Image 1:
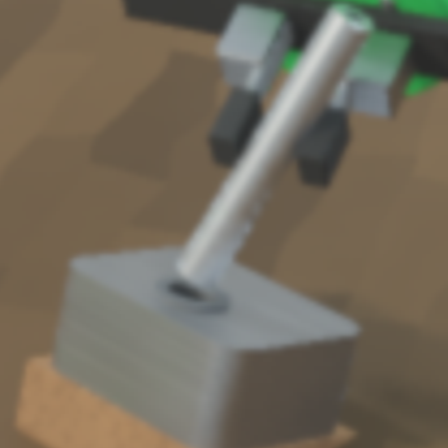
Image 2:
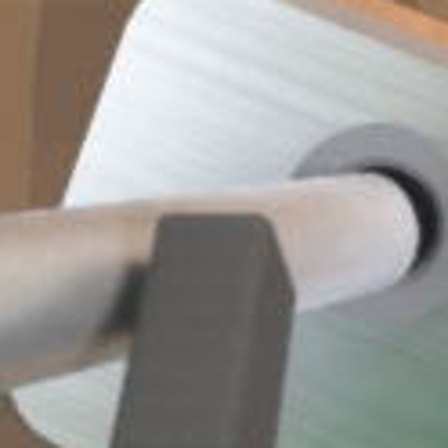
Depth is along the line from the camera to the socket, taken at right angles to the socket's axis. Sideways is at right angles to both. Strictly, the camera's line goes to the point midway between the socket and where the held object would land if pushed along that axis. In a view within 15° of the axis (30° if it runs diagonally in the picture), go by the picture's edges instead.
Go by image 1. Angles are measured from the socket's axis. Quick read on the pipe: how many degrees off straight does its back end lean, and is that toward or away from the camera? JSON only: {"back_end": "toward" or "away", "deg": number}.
{"back_end": "toward", "deg": 8}
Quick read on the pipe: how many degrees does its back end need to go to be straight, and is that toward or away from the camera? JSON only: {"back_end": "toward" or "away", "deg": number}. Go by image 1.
{"back_end": "away", "deg": 8}
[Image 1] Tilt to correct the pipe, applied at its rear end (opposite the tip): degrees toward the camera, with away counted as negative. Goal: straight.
-8°
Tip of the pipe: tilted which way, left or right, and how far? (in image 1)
18° to the left
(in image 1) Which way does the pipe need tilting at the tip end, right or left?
Right
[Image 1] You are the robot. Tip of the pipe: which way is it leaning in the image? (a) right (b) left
b
